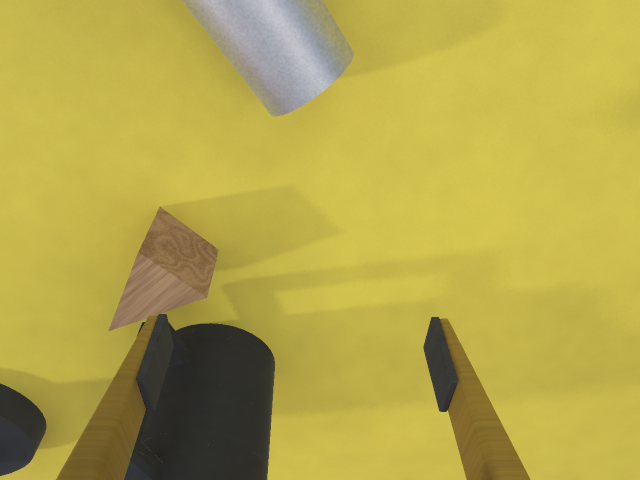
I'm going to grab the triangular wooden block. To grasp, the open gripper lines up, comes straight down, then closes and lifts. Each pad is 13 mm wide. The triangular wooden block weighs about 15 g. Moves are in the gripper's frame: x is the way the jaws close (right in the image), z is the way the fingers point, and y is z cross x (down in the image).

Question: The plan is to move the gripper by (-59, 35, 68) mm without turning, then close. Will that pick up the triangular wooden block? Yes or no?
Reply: Yes
